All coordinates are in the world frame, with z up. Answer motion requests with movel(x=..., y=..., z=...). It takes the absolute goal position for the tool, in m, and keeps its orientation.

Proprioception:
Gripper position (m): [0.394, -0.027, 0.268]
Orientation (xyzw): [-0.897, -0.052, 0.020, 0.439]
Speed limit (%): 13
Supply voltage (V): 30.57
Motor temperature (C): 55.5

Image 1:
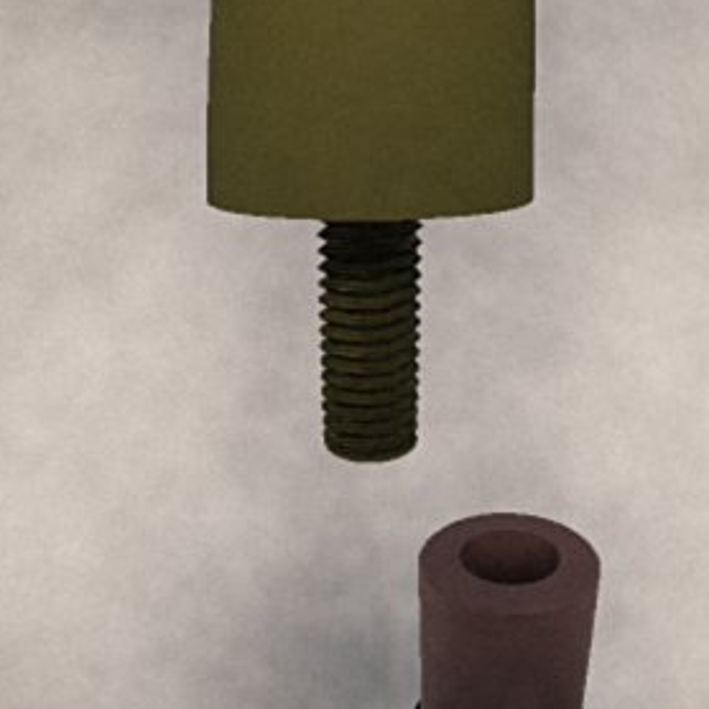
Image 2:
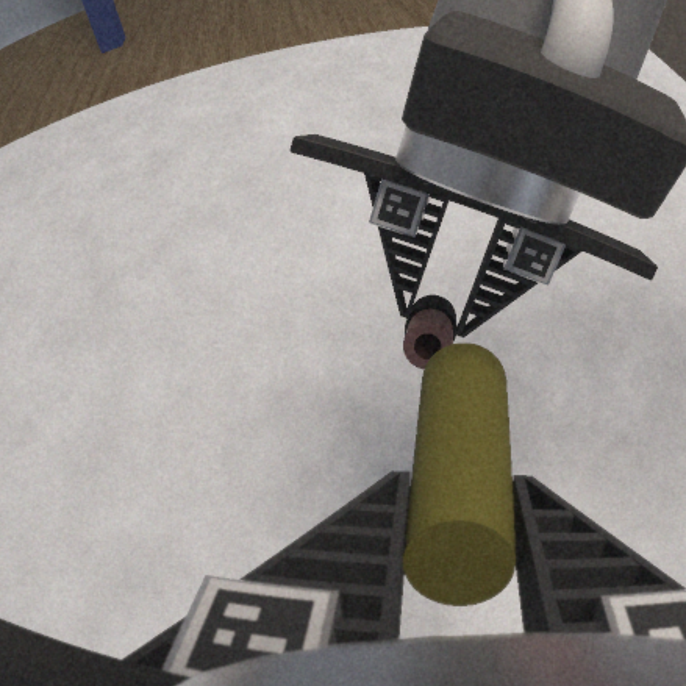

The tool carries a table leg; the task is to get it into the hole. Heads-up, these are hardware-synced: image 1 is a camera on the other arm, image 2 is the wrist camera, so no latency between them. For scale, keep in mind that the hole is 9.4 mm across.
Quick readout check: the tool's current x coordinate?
0.394
